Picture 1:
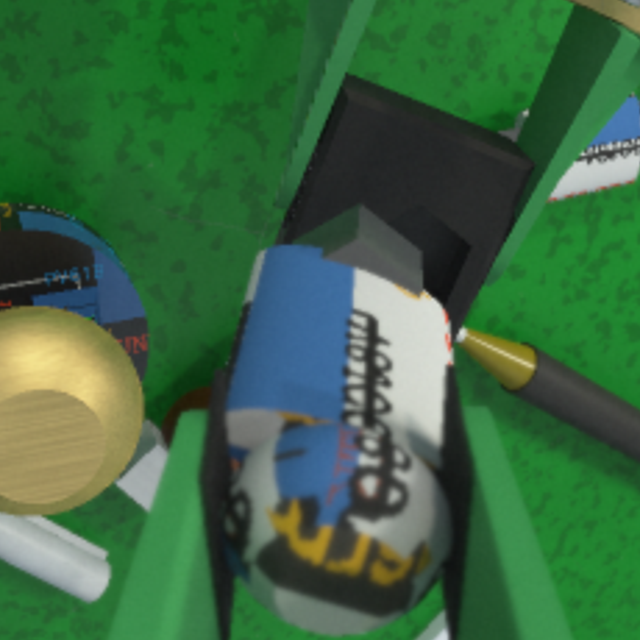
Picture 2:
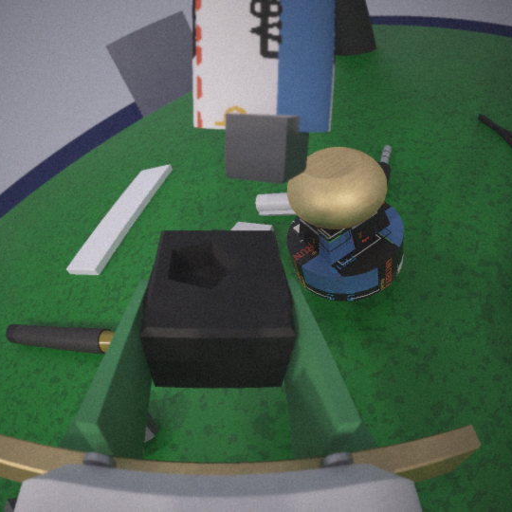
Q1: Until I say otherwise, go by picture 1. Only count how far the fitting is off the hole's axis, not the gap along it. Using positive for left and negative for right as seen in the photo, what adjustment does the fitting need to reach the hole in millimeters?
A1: -9 mm
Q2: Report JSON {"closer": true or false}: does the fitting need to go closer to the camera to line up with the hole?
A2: {"closer": false}
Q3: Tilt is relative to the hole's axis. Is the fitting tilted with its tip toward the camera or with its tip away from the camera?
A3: It's tilted 8° with its tip toward the camera.
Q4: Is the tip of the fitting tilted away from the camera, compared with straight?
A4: No
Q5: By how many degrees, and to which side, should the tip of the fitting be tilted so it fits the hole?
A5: 5° to the left
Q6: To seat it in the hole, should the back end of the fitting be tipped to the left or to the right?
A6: right
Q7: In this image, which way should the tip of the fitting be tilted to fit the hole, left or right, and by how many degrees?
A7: Left, 5 degrees
